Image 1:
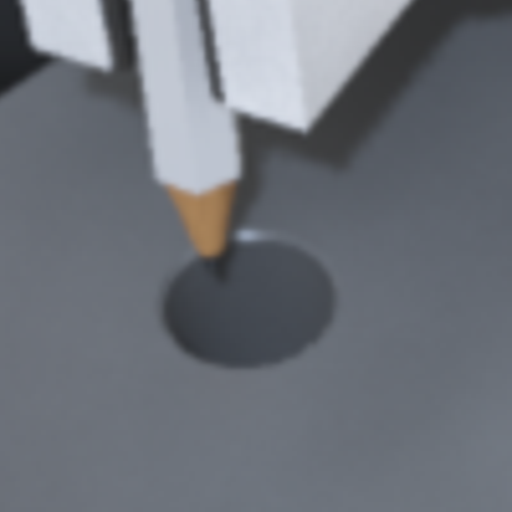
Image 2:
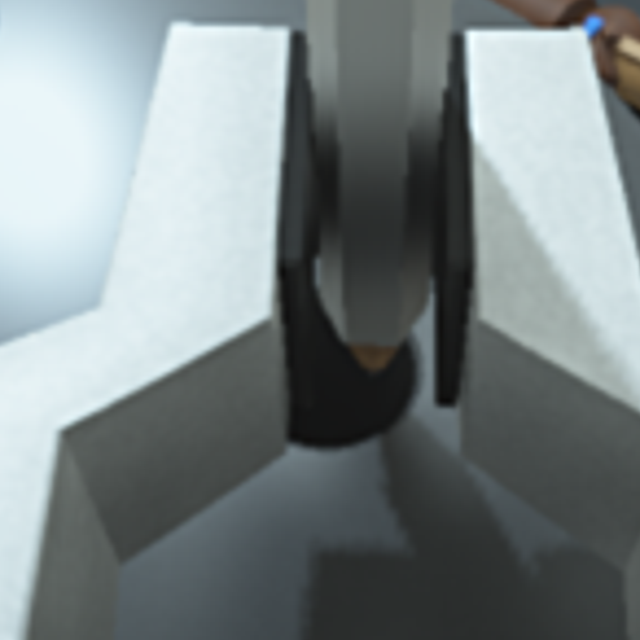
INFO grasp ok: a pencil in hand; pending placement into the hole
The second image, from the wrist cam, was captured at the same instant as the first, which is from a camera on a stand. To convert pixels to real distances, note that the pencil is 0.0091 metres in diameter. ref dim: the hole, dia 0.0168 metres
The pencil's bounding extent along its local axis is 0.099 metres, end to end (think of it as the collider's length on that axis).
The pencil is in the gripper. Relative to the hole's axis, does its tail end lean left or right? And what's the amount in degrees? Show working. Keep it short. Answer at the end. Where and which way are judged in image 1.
Leading end at (213, 272)
30 mm back along its center line: (184, 46)
If it were straight, that would be at (178, 54)
The difference has a component of 6.9 px right
At about 10.81 px/mm, that's 6.9 / 10.81 = 0.6 mm
Its tail end leans asin(0.6 / 30) = 1° that way, so its leading end points left
=> 1° right
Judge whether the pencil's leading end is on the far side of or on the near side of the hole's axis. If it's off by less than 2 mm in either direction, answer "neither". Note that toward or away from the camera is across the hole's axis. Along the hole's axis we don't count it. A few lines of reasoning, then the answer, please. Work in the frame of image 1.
Image 1: leading end at (213, 272), hole at (248, 298)
Image 2: leading end at (373, 372), hole at (328, 367)
Let g be the gap along the axis, d the offset away from image 1's camera, and s the offset to the right in image 1
s ≈ -3.1 mm
In image 1 it looks 3.0 mm out along the axis: 0.67 g + 0.74 d = 3.0
In image 2 it looks -0.6 mm out along the axis: 0.43 g - 0.78 d - 0.45 s = -0.6
Solving: g = 1.0 mm, d = 3.1 mm
=> far side
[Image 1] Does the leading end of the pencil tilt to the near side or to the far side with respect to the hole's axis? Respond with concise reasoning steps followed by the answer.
Leading end at (213, 272)
30 mm back along its center line: (184, 46)
If it were straight, that would be at (178, 54)
The difference has a component of 7.7 px to the far side
At about 7.66 px/mm, that's 7.7 / 7.66 = 1.0 mm
Its tail end leans asin(1.0 / 30) = 2° that way, so its leading end points to the near side
=> near side
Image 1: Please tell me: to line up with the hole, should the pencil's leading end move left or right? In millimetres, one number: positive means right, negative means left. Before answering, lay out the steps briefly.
Leading end at (213, 272), hole at (248, 298)
Gap along the axis ≈ 1.0 mm
Pushed straight in, it lands at (214, 279)
Its miss has a component of 31.6 px left
Scale that way ≈ 10.24 px/mm
Offset = 31.6 / 10.24 = 3.1 mm
=> +3.1
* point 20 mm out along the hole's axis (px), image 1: (227, 156)
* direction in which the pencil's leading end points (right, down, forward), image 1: [0.05, 0.63, 0.77]
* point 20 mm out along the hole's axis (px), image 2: (323, 267)
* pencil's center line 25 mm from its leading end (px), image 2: (375, 252)
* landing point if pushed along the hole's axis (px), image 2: (373, 376)
